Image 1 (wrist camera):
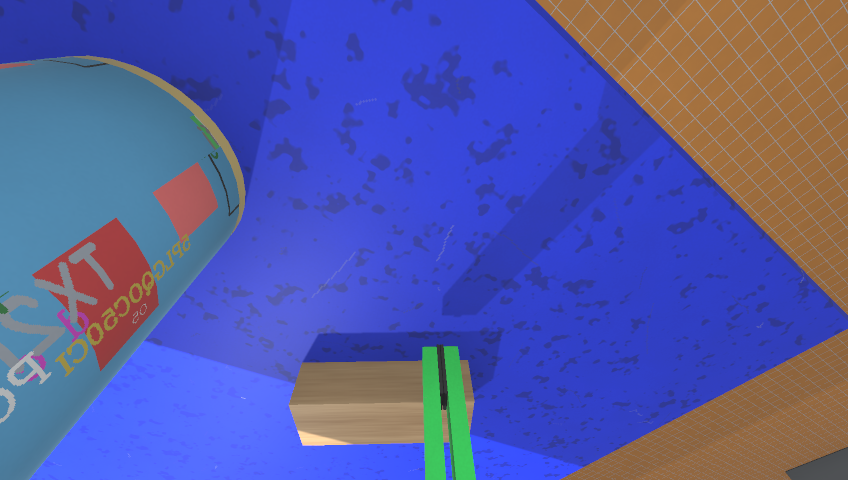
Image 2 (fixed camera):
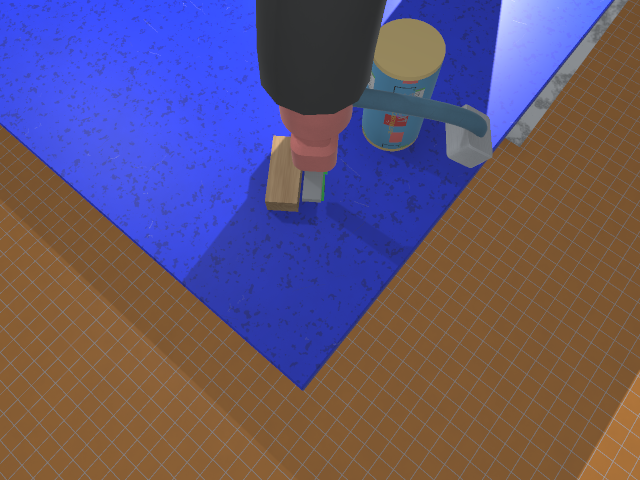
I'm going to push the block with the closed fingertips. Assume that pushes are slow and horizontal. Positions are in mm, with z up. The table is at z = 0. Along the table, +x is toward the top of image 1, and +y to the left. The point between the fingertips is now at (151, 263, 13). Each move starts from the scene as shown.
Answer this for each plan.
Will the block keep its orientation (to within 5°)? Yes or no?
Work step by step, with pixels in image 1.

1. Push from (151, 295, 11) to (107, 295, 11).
Center of mass: (385, 402)
Path: (362, 351) to (370, 411)
Looking along the push, its line passes 8 mm right of the center of mass.
Pushing on the right turns it counterclockwise.
Answer: No

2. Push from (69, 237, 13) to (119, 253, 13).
Center of mass: (385, 402)
Path: (484, 452) to (458, 398)
Looking along the push, its line passes 34 mm right of the center of mass.
Pushing on the right turns it counterclockwise.
Answer: No

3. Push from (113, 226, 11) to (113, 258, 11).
Center of mass: (385, 402)
Path: (514, 399) to (447, 401)
The line of the push goes through the center of mass.
That leaves almost no lever to turn it.
Answer: Yes
